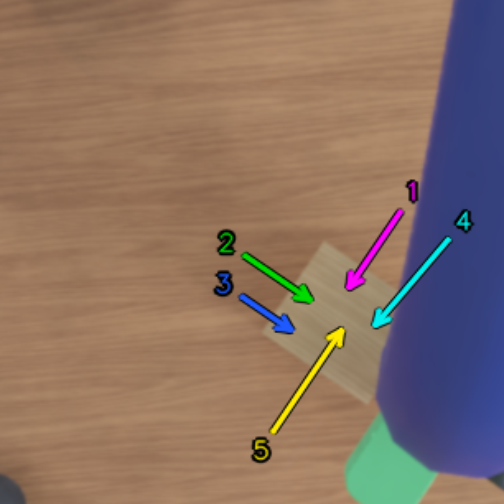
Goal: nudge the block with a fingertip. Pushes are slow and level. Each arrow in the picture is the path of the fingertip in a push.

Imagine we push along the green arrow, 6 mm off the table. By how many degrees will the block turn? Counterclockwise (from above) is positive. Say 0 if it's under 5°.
0
